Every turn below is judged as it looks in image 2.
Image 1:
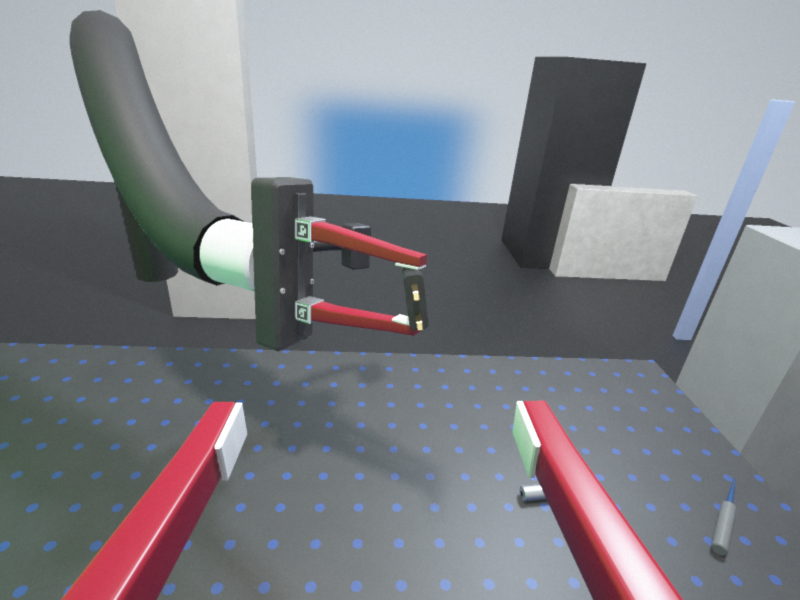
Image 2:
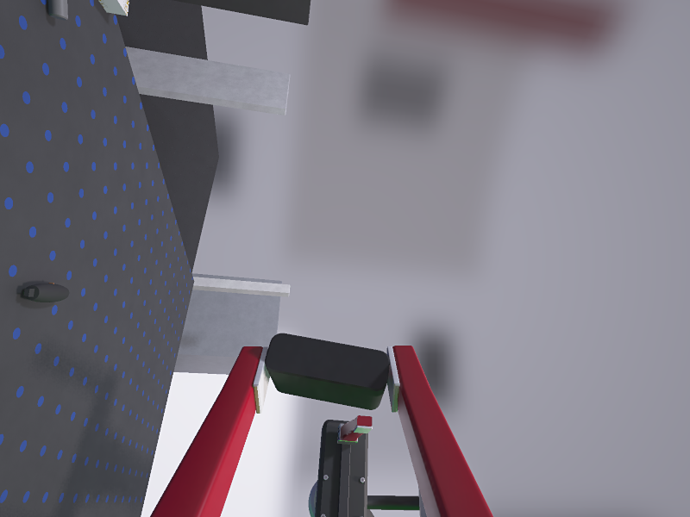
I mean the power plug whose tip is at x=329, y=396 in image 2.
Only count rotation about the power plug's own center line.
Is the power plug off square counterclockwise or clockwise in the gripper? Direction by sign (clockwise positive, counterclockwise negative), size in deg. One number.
11.0
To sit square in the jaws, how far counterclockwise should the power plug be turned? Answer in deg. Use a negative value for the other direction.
11.0
